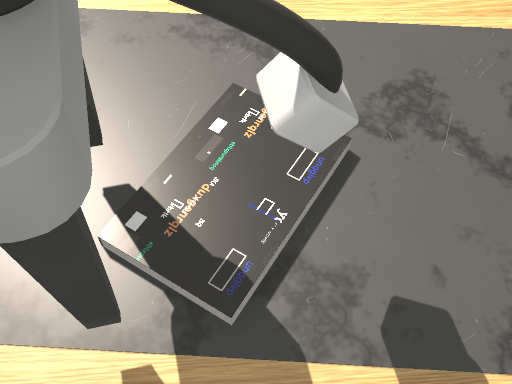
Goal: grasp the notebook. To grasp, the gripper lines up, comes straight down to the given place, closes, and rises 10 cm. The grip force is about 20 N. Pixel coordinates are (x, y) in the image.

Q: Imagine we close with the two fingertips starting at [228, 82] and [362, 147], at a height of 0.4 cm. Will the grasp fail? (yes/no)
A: no
